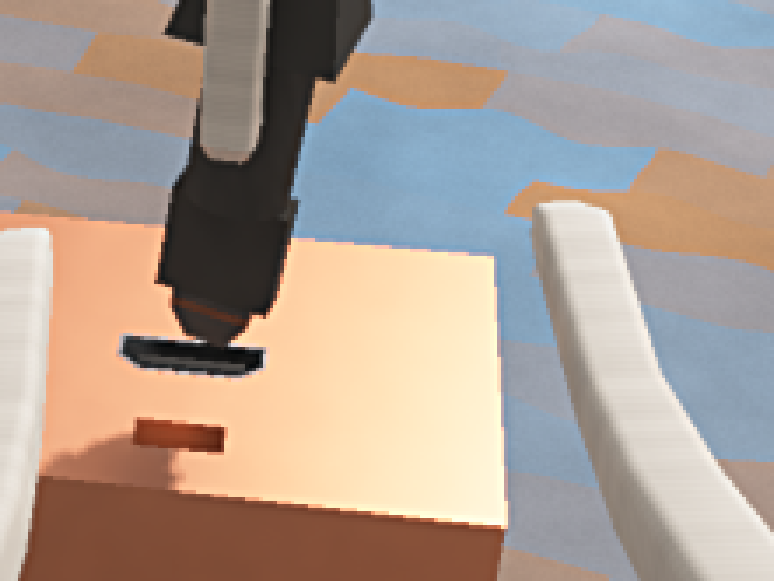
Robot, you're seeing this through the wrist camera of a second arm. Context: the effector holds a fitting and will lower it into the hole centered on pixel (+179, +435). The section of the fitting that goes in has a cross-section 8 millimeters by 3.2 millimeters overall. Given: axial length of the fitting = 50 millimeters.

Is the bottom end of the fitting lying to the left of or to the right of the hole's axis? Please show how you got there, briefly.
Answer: Tip at [206, 337], hole at [179, 435]
Gap along the axis ≈ 7.6 mm
Pushed straight in, it lands at [202, 397]
Its miss has a component of 21.3 px right
Scale that way ≈ 10.02 px/mm
Offset = 21.3 / 10.02 = 2.1 mm
Answer: right

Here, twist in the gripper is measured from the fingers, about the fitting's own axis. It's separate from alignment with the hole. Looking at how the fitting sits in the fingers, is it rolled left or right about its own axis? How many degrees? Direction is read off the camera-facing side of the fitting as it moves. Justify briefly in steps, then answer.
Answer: Across its tip, its midline runs from [187, 331] to [226, 344]
Square in the fingers, that would run from [186, 333] to [226, 342]
So it's rolled about 8° left
Answer: left, 8°

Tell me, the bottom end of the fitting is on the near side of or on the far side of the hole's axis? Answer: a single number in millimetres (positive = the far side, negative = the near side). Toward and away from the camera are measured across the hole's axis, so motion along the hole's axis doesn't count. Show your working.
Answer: Tip at [206, 337], hole at [179, 435]
Gap along the axis ≈ 7.6 mm
Pushed straight in, it lands at [202, 397]
Its miss has a component of 39.2 px to the far side
Scale that way ≈ 6.25 px/mm
Offset = 39.2 / 6.25 = 6.3 mm
Answer: +6.3

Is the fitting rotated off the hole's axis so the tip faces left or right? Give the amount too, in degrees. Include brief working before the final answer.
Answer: Tip at [206, 337]
30 mm back along its center line: [259, 76]
If it were straight, that would be at [224, 72]
The difference has a component of 35.6 px right
At about 11.07 px/mm, that's 35.6 / 11.07 = 3.2 mm
Its top leans asin(3.2 / 30) = 6° that way, so its tip points left
Answer: left, 6°
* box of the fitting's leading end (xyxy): [184, 327, 228, 348]
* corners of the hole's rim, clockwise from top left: [136, 417], [226, 426], [223, 454], [130, 444]
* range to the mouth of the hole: 19.9 cm
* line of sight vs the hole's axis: 51°
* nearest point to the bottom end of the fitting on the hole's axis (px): [182, 374]
